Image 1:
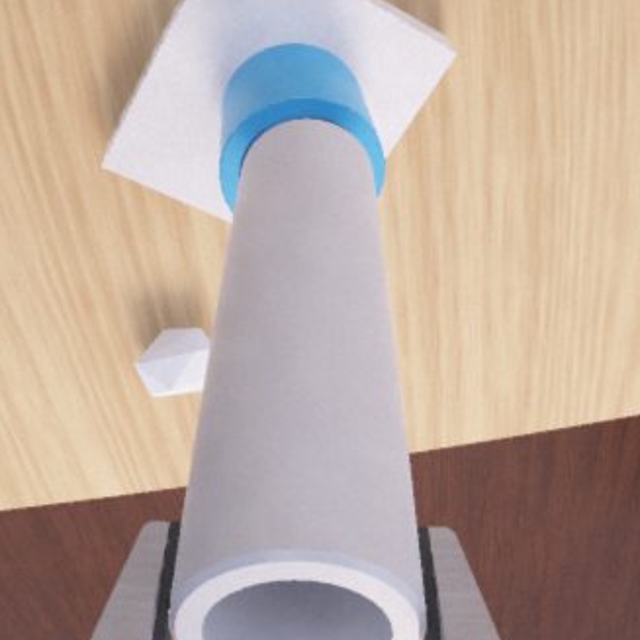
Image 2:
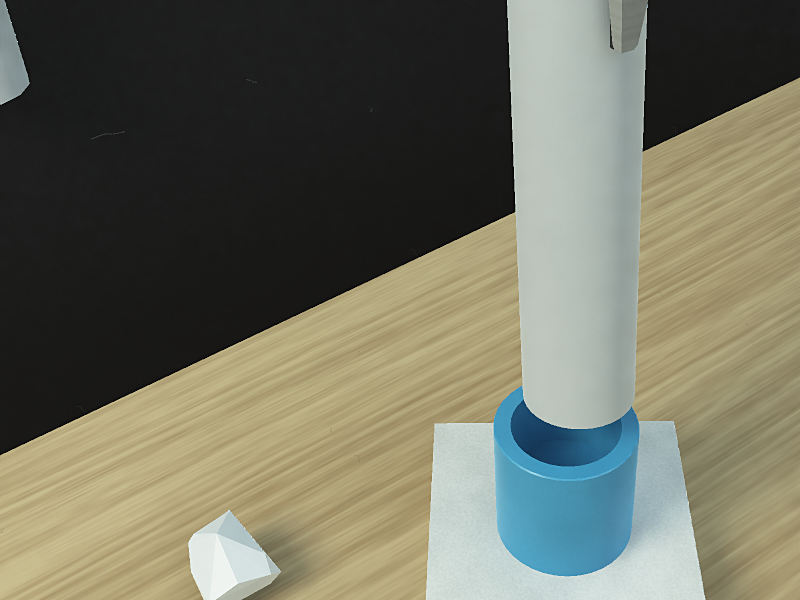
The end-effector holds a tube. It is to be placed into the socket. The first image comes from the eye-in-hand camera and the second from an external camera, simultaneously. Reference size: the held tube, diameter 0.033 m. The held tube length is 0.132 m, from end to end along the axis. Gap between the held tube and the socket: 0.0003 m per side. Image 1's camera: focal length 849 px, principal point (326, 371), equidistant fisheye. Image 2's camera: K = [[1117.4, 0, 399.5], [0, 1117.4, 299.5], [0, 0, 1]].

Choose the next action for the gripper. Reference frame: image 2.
Swing the tube's tail end 5° to the near side, pivoting on its tip. Shift the tube 3.5 mm left and 2.2 mm to the near side. Then guide it straight in.
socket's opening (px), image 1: (303, 174)
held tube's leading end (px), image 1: (307, 180)
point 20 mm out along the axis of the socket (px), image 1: (308, 210)
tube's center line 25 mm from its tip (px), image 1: (305, 228)
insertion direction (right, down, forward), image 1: [-0.10, -0.63, 0.77]
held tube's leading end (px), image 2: (578, 392)
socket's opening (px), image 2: (565, 425)
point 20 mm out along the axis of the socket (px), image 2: (566, 377)
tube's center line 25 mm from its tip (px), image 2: (578, 324)
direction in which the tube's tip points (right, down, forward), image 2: [0.09, 0.82, 0.56]
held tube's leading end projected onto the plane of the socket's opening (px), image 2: (577, 420)
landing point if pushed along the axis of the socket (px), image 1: (303, 160)

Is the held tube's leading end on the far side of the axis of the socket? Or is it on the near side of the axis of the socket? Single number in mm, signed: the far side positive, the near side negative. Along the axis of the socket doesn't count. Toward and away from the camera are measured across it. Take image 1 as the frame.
-4.0

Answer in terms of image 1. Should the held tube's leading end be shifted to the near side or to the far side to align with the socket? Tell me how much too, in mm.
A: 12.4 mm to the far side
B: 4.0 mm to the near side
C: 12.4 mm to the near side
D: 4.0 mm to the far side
D
